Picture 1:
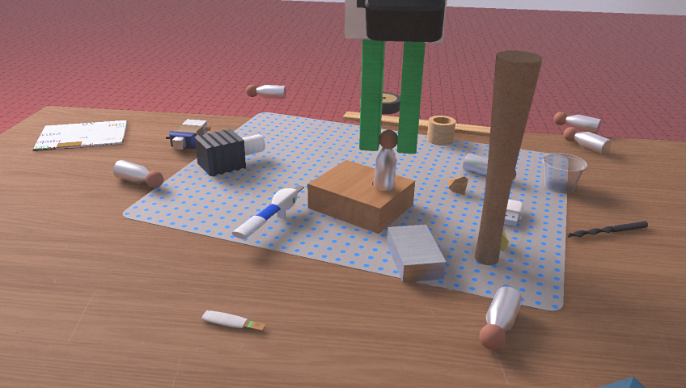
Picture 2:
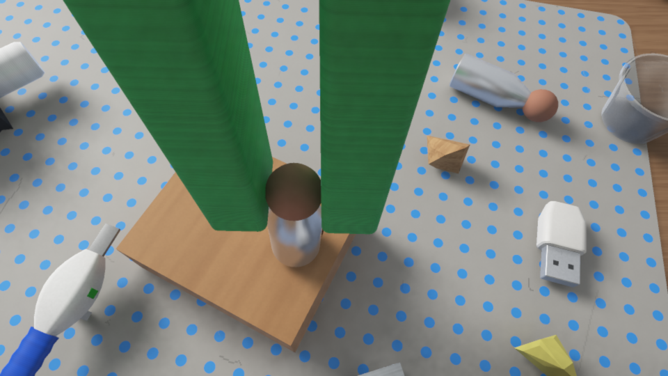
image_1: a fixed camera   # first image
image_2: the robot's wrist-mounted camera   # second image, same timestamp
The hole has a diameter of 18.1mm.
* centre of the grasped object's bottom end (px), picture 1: (383, 186)
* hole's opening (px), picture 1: (384, 184)
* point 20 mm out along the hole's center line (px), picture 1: (385, 160)
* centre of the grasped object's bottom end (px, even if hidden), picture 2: (295, 243)
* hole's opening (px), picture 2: (296, 225)
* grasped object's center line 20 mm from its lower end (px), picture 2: (295, 220)
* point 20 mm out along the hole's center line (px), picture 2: (293, 200)
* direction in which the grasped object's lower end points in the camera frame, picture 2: [-0.07, 0.44, 0.89]
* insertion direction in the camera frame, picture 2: [-0.02, 0.45, 0.90]
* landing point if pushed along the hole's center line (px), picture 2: (296, 245)
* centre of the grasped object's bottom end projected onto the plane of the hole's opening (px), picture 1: (383, 188)

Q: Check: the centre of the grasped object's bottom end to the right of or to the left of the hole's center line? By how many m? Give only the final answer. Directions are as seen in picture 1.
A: left, 0.0003 m

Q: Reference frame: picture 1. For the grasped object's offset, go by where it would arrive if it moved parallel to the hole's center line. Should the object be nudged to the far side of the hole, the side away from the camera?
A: Yes

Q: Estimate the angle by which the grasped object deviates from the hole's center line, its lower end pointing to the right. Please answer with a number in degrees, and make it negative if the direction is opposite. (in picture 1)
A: -2.7

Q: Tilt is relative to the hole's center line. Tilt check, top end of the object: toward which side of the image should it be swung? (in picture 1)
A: Left
